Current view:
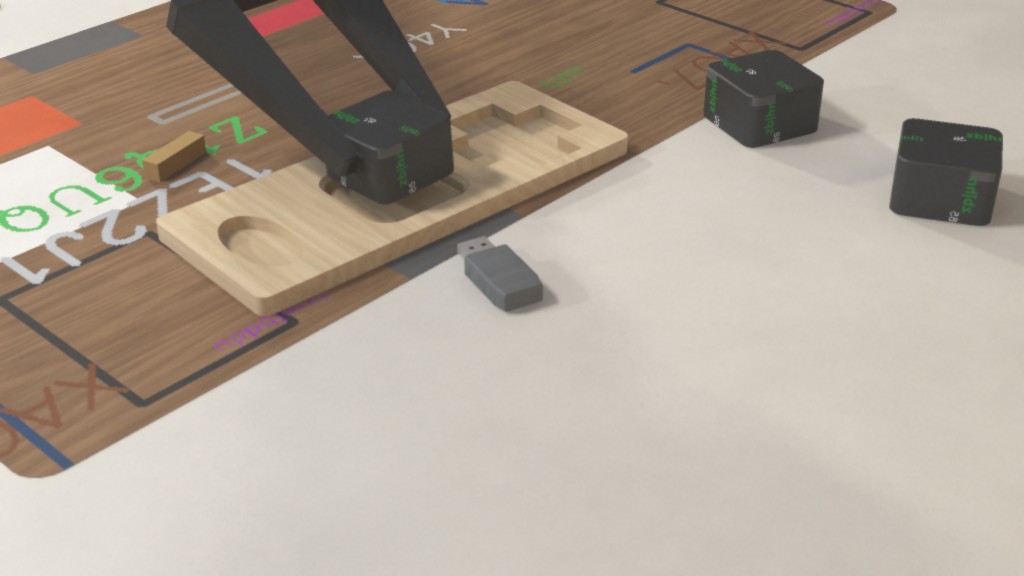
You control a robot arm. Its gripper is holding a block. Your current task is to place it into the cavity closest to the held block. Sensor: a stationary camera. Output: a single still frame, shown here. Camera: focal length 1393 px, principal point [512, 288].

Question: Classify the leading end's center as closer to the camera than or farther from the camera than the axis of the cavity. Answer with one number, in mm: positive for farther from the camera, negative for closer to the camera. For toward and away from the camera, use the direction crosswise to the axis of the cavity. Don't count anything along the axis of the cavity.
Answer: 1.9
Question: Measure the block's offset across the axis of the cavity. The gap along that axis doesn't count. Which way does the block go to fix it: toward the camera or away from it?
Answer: Toward the camera, 1.9 mm.
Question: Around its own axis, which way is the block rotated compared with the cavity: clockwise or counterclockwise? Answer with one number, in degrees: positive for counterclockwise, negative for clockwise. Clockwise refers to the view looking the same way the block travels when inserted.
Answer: 2
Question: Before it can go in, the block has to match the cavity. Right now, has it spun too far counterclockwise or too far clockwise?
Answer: counterclockwise
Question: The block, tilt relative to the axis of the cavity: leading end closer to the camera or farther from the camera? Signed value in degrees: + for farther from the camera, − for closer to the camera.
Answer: 0
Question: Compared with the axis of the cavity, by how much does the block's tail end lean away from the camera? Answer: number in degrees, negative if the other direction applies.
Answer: 0
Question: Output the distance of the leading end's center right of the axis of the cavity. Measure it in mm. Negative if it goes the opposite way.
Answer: -1.2
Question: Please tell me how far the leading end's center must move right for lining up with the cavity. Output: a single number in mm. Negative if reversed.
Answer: 1.2
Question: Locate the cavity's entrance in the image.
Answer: [394, 184]
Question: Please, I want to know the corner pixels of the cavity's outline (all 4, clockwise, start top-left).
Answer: [315, 182], [403, 147], [473, 186], [384, 225]
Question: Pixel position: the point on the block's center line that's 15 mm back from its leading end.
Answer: [387, 140]
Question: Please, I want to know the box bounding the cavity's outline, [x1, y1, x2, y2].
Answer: [315, 147, 473, 225]
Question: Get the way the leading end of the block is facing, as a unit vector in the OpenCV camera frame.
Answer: [0.04, 0.83, 0.55]
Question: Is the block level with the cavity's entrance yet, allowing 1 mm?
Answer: no
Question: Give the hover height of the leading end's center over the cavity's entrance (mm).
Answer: 4.2
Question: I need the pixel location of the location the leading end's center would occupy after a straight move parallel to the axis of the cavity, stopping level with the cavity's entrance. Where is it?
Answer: [391, 182]
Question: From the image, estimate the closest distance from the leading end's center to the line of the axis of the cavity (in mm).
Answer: 2.2
